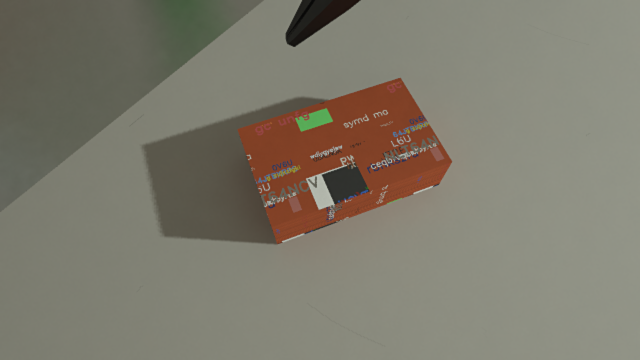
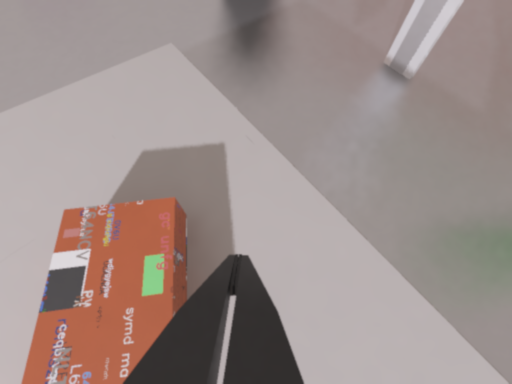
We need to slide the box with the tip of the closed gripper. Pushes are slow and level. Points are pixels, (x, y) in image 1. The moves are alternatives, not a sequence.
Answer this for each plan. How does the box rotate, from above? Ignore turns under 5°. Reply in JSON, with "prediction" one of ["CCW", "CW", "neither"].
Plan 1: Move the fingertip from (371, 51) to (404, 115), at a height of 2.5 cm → {"prediction": "CW"}
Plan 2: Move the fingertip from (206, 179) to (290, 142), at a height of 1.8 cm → {"prediction": "CW"}
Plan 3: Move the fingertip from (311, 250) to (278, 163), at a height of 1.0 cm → {"prediction": "CW"}
